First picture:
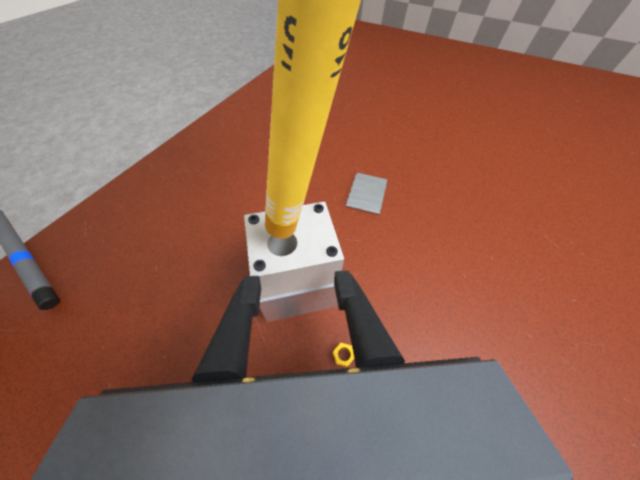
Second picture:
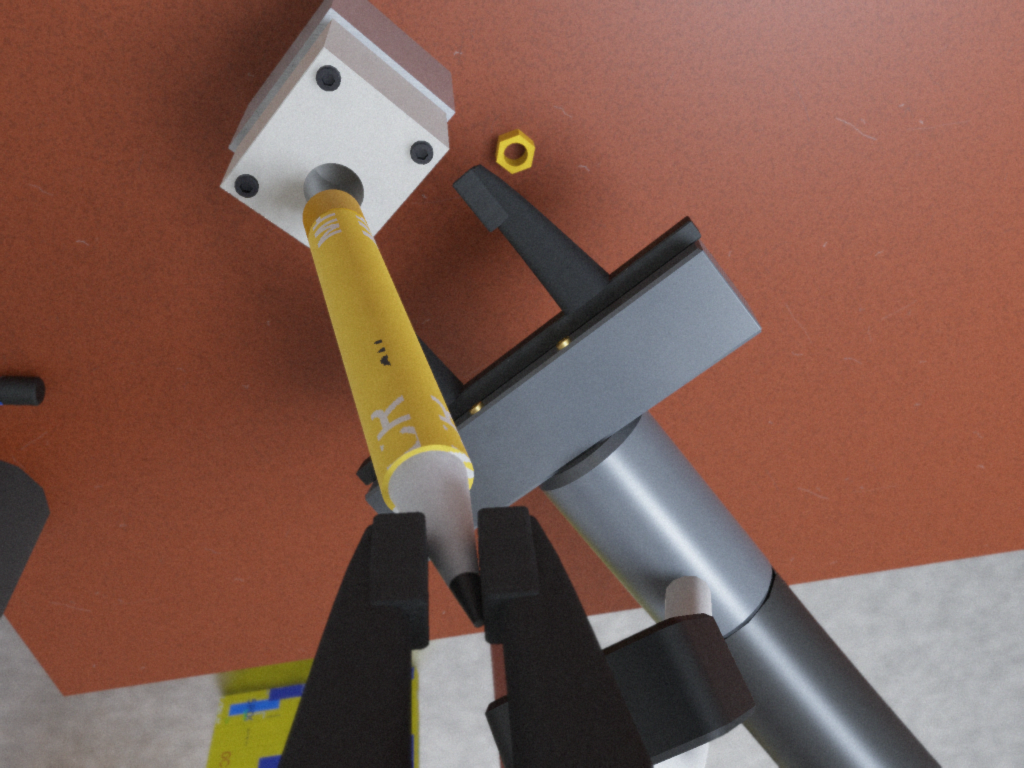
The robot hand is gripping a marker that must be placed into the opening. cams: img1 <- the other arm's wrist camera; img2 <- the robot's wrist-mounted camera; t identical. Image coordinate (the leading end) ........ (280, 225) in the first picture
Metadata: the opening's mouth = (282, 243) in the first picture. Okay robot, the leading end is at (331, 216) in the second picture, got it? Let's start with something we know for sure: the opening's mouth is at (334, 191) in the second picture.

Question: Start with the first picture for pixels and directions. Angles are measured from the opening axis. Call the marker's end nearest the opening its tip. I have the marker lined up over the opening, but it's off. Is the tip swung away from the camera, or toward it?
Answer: Away from the camera.
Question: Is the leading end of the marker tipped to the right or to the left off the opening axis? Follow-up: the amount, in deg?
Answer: 9° left
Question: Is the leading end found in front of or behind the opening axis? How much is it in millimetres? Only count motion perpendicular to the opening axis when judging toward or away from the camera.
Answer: 0.4 mm in front
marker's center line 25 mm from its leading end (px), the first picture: (285, 196)
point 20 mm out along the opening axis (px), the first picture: (278, 221)
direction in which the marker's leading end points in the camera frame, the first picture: [-0.21, 0.45, 0.87]
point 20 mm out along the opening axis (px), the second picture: (328, 221)
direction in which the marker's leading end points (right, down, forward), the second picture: [-0.31, -0.55, 0.78]
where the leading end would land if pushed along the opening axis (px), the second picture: (336, 190)
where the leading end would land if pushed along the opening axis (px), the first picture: (283, 243)
